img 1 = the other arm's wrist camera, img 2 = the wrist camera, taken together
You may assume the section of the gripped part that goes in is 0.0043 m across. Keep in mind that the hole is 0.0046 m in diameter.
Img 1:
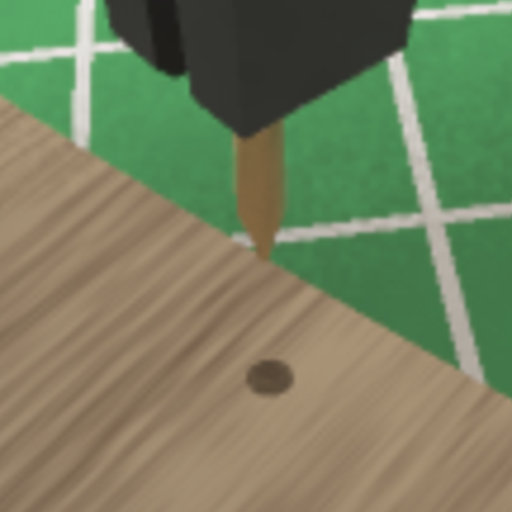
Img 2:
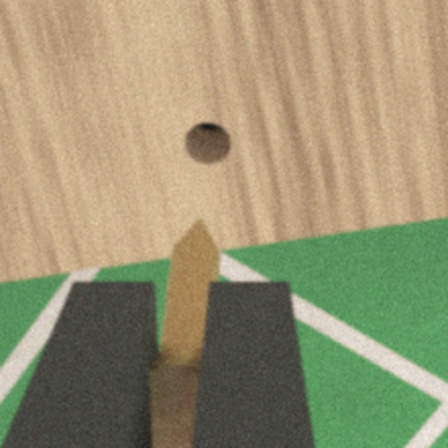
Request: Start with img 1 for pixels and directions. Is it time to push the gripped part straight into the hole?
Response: Yes. It's lined up and straight, so push it straight in.
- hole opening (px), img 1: (270, 377)
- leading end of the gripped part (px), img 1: (263, 261)
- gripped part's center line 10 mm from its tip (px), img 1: (260, 175)
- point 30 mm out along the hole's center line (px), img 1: (258, 134)
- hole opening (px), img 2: (207, 143)
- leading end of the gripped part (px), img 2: (199, 221)
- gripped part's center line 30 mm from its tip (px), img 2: (180, 413)
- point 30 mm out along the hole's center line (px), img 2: (191, 305)
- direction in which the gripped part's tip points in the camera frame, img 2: [0.00, -0.48, 0.88]
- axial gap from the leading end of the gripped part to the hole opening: 15.6 mm
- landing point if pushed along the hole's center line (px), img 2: (207, 143)
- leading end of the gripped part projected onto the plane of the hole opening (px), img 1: (270, 377)
